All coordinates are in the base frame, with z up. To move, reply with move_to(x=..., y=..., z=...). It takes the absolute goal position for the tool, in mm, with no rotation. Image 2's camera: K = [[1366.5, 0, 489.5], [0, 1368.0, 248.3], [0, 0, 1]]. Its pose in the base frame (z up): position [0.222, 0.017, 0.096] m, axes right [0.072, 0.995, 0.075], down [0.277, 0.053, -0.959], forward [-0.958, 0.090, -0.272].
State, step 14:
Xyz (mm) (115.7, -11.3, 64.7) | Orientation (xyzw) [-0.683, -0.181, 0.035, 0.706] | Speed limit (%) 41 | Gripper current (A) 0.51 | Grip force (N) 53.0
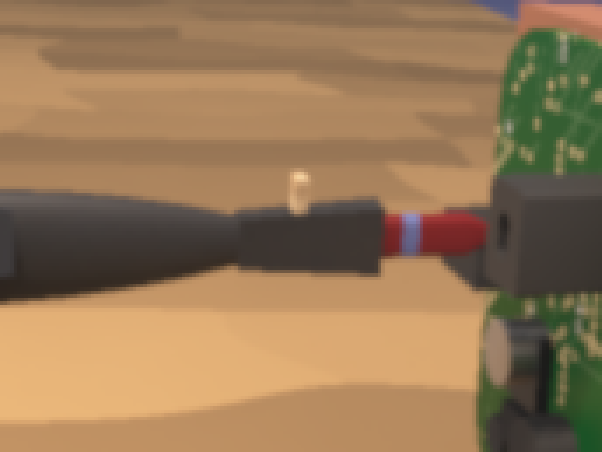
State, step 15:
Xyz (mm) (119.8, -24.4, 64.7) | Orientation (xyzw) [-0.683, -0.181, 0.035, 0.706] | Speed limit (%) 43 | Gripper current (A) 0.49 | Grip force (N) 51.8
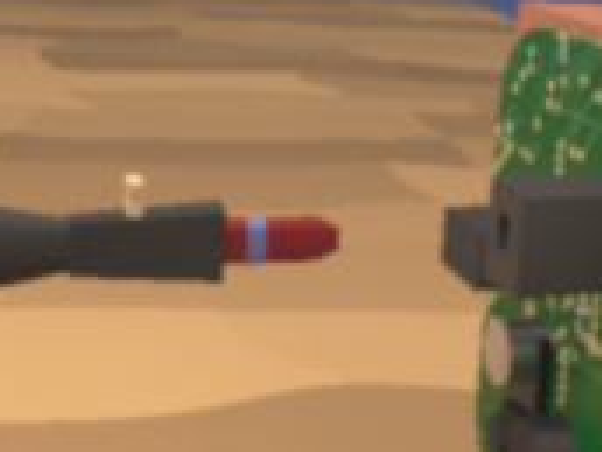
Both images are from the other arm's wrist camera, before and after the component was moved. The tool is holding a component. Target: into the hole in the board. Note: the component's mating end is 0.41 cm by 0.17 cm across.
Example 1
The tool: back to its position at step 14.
move_to(x=115.7, y=-11.3, z=64.7)
